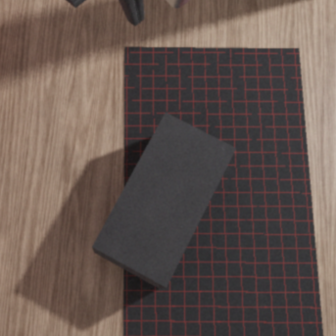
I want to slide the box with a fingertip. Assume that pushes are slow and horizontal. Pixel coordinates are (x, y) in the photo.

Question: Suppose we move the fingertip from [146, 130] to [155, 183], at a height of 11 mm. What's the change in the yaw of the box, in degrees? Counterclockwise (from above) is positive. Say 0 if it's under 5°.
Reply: -15
